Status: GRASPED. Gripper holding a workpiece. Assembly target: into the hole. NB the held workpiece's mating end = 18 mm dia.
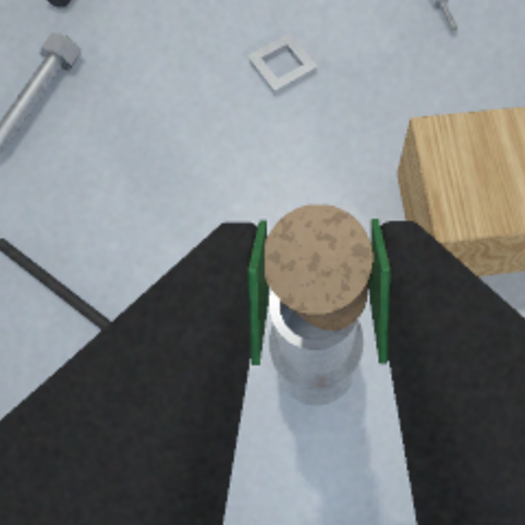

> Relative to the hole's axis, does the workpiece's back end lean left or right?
Left
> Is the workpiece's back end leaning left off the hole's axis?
Yes
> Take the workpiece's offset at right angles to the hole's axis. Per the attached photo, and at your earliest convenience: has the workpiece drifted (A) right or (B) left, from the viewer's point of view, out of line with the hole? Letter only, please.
A
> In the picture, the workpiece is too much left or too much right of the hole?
Too much right
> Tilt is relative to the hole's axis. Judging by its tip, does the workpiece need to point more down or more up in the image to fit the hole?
down
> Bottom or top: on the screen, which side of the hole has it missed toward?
bottom
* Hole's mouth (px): (315, 302)
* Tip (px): (331, 292)
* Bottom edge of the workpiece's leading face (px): (331, 330)
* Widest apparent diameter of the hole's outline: 74 px
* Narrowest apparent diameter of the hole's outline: 73 px
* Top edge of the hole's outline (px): (316, 266)
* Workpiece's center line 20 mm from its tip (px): (324, 275)
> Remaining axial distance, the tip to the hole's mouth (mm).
Can't tell exactly from nearly end-on: about 4 to 22 mm. A side view would help.
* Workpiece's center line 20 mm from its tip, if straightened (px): (332, 264)
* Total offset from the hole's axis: 4.6 mm
